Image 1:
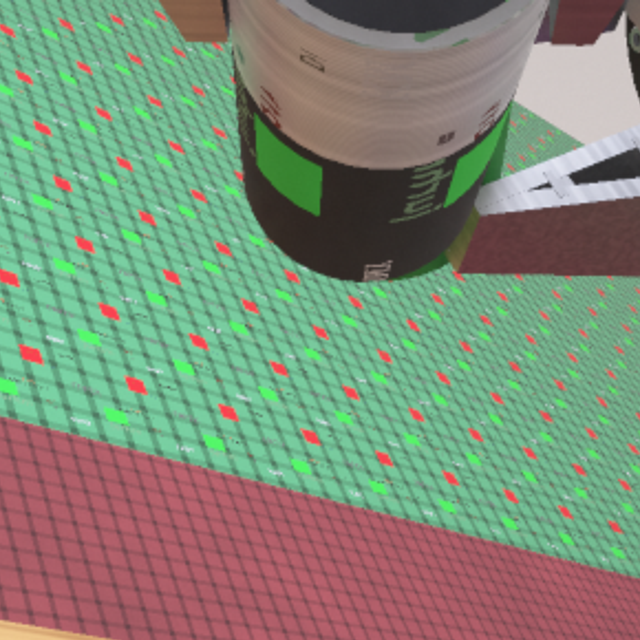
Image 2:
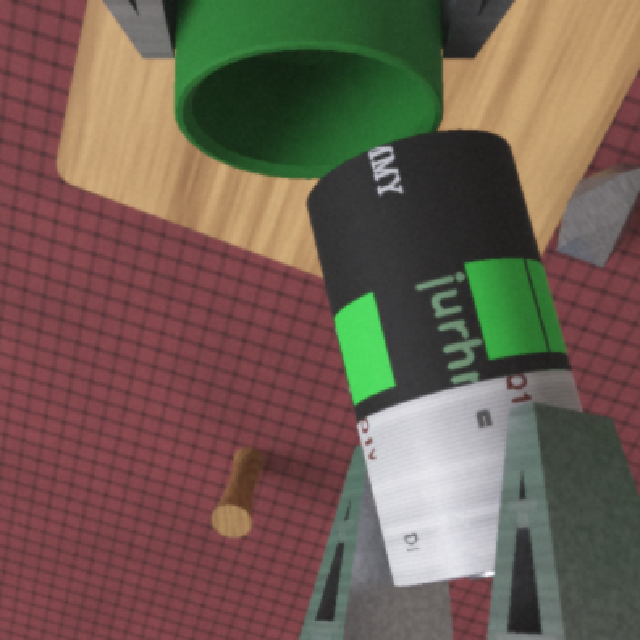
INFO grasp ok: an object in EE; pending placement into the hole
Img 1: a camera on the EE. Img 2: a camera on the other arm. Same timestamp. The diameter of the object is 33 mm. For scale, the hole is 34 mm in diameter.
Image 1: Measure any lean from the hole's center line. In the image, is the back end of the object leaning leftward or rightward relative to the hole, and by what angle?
Rightward, 4°

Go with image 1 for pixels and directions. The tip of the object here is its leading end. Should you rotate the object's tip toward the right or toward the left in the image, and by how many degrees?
Toward the right, 4°

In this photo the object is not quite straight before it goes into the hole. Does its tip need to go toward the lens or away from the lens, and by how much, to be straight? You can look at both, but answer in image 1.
Toward the lens, 12°

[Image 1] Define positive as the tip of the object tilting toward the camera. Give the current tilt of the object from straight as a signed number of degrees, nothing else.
-12

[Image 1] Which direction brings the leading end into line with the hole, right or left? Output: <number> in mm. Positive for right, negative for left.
3.1

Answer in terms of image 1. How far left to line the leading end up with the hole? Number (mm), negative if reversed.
-3.1

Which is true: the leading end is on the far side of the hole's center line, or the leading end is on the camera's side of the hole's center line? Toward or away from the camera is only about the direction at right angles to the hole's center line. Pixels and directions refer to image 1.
camera's side
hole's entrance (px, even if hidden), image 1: x=381, y=73
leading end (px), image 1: x=360, y=168
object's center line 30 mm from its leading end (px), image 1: x=376, y=56
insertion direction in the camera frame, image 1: [0.01, 0.33, 0.95]
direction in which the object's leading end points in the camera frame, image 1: [-0.07, 0.12, 0.99]
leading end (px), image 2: x=407, y=179
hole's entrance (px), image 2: x=308, y=121
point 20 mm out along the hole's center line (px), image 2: x=308, y=252
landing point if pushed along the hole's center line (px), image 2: x=406, y=158
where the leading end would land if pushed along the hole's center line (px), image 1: x=361, y=184
